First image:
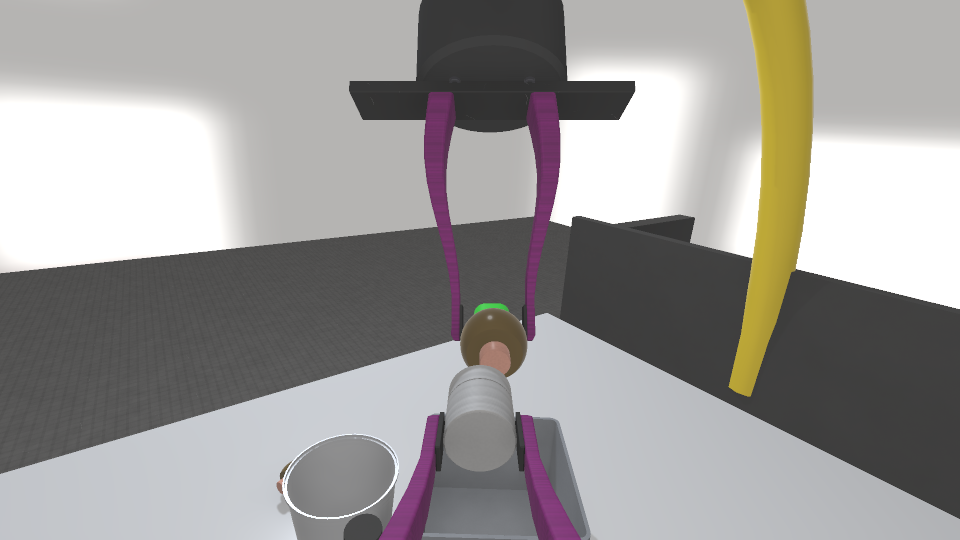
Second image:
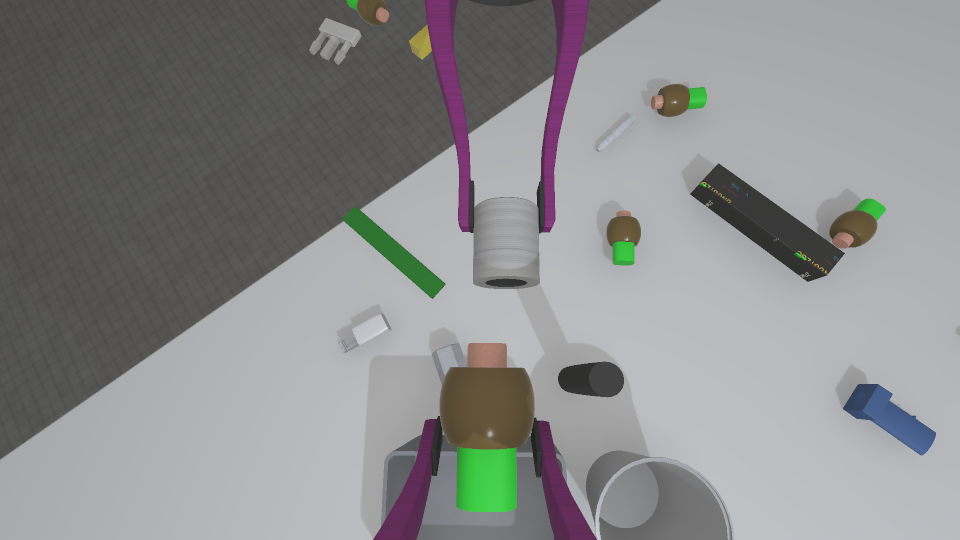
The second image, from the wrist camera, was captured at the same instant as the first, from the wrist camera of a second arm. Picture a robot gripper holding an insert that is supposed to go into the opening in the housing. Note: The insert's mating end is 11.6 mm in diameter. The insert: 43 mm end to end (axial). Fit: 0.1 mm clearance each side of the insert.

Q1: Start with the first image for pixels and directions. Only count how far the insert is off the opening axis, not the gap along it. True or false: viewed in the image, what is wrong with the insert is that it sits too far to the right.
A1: True
